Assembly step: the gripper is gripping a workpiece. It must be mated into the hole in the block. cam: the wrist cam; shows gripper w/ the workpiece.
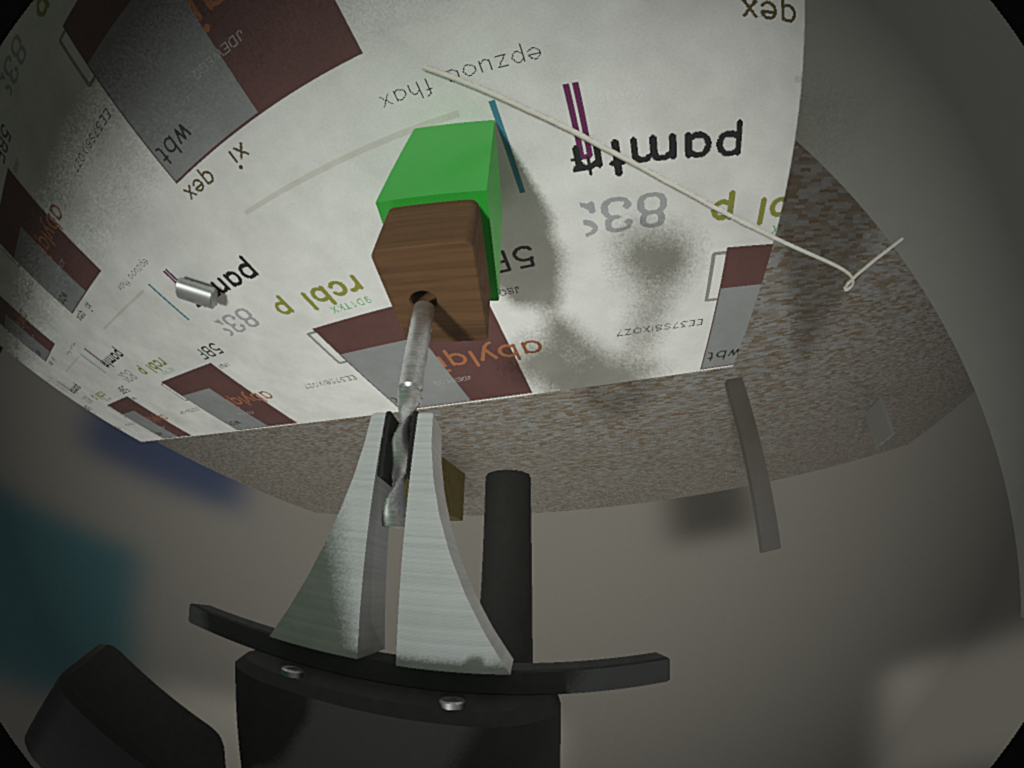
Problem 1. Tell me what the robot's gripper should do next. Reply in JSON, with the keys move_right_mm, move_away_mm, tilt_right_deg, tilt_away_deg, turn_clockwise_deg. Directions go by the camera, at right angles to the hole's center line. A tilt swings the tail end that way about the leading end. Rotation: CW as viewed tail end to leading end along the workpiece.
{"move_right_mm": -0.6, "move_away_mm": -0.5, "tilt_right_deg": 0, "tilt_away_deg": 0, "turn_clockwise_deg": 0}
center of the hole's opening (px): (423, 300)
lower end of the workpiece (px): (424, 306)
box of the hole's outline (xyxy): [410, 291, 436, 309]
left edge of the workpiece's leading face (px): (416, 304)
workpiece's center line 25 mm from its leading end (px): (413, 374)
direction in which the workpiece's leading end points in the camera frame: [0.00, -0.86, 0.50]
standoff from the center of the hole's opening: 0.17 cm
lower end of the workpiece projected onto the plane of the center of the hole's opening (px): (425, 302)
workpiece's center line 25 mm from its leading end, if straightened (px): (412, 374)
